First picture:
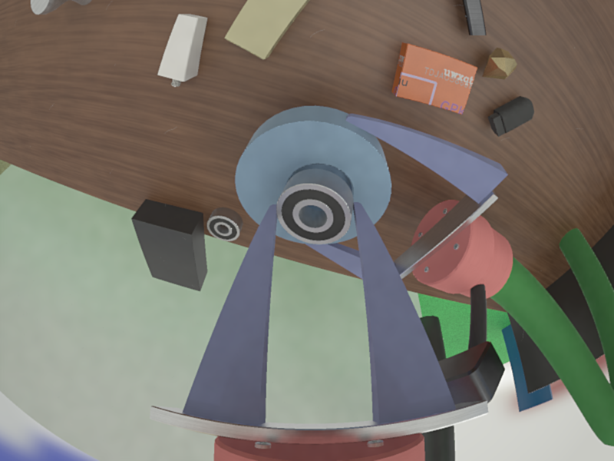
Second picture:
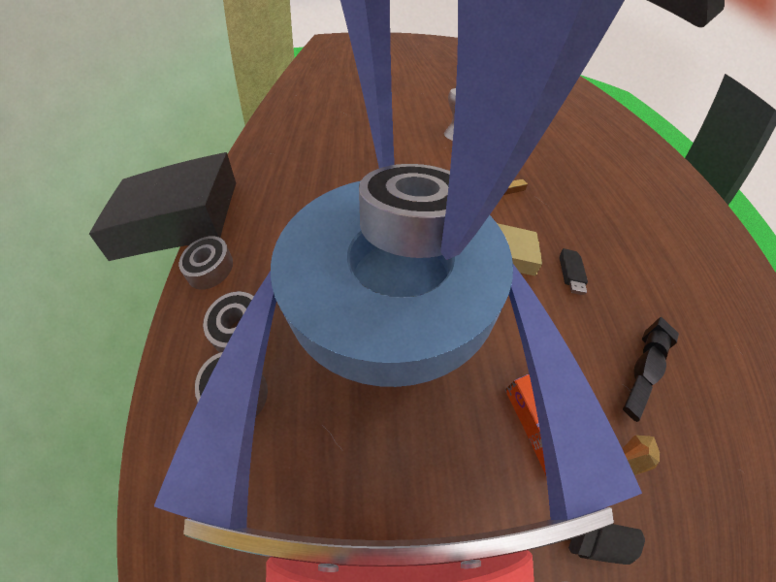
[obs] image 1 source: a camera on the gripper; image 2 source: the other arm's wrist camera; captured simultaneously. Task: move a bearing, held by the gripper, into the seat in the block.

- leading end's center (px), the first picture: (318, 200)
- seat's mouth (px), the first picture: (319, 192)
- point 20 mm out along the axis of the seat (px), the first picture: (317, 214)
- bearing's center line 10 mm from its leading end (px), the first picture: (314, 210)
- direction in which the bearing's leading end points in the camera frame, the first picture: [0.21, -0.66, 0.72]
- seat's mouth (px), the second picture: (401, 253)
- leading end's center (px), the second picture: (414, 223)
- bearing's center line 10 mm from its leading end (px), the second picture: (416, 200)
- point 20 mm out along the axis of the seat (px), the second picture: (401, 215)
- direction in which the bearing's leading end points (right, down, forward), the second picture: [-0.02, 0.70, 0.71]
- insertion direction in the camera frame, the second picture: [0.02, 0.59, 0.81]
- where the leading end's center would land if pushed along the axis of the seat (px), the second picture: (413, 248)
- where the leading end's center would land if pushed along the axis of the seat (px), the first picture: (319, 185)
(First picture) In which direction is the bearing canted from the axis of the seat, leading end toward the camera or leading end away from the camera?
away
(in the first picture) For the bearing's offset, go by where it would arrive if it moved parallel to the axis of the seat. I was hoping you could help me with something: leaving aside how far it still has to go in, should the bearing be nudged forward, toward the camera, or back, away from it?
back
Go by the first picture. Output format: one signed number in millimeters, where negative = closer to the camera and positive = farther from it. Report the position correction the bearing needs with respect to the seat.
5.6
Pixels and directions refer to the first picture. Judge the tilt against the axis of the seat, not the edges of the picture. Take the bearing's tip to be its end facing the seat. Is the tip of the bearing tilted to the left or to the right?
The tip is tilted to the right.
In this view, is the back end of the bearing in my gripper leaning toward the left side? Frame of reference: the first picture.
Yes
